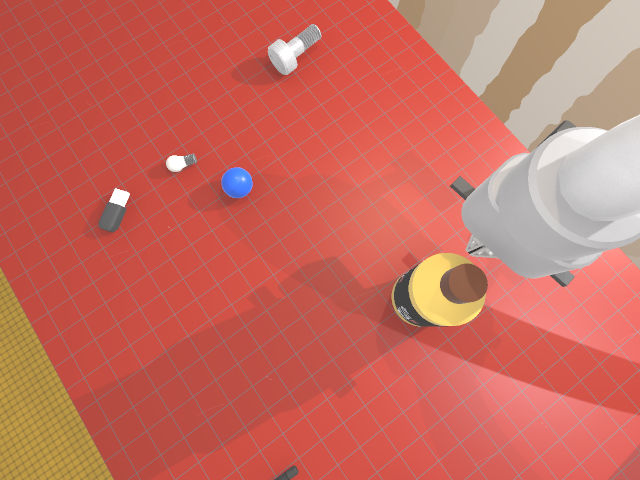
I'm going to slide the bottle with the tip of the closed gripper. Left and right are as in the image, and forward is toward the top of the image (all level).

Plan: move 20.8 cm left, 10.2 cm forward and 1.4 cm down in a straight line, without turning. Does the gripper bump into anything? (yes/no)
no
